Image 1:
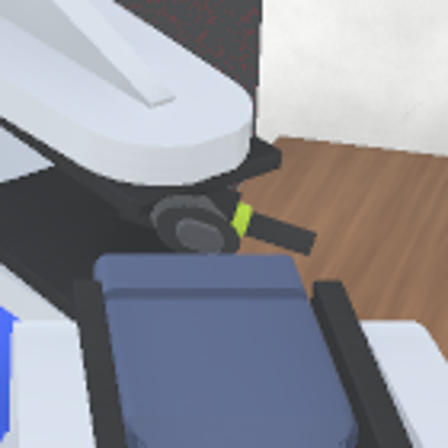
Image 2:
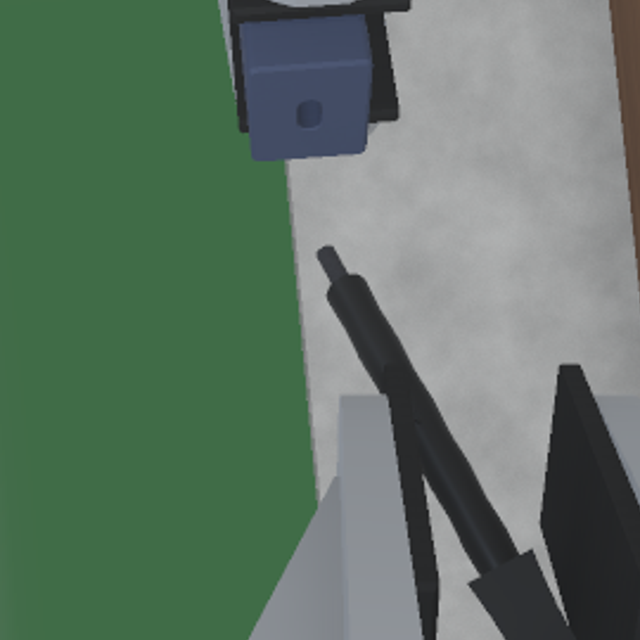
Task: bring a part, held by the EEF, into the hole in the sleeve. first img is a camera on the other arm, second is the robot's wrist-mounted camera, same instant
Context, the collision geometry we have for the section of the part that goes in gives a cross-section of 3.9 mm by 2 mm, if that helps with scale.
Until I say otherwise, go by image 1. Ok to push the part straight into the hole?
Not yet. Swing the part's back end 21° closer to the camera, pivoting on its tip. Turn it 17° clockwise, as seen from its back end. Move the part 3 mm left and 1 mm closer to the camera. Then push it straight in.
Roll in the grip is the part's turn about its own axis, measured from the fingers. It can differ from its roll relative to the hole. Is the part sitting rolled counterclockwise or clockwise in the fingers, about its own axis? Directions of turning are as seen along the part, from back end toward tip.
Counterclockwise
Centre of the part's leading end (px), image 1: (200, 238)
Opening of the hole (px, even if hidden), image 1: (189, 328)
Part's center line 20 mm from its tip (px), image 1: (188, 218)
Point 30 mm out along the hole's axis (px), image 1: (149, 167)
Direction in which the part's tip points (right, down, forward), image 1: [-0.08, 0.15, -0.99]
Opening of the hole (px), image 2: (309, 115)
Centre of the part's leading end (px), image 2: (326, 254)
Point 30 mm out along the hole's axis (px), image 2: (340, 361)
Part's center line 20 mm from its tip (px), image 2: (417, 418)
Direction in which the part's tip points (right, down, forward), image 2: [-0.43, -0.84, 0.34]
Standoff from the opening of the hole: 16 mm
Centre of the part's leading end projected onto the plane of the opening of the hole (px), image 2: (311, 133)
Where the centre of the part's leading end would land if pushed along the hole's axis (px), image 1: (227, 330)
